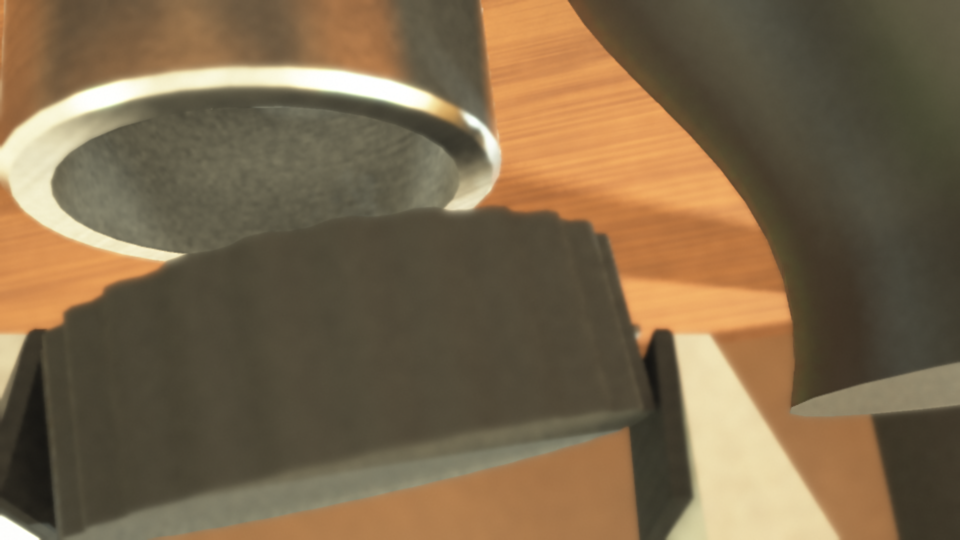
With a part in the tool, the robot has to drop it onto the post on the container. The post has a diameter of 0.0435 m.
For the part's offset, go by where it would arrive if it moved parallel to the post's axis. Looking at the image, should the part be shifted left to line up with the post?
Yes

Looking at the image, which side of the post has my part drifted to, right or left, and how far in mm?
Right, 6.4 mm

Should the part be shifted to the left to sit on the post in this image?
Yes

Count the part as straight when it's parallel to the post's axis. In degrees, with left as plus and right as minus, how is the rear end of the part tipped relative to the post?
-6.4°

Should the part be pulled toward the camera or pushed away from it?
pulled

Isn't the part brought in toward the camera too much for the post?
No
